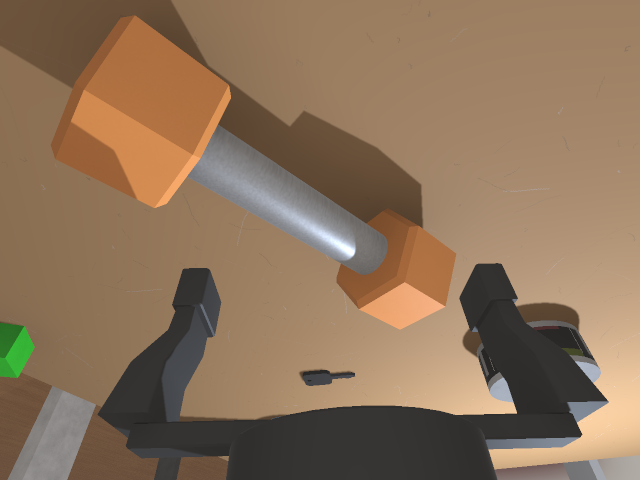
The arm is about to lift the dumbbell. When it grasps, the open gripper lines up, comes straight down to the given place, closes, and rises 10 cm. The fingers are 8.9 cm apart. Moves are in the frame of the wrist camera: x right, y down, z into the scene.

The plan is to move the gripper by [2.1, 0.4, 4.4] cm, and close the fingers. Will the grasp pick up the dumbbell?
No

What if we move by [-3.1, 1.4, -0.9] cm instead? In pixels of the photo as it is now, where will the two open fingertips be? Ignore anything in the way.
[112, 332] and [382, 327]
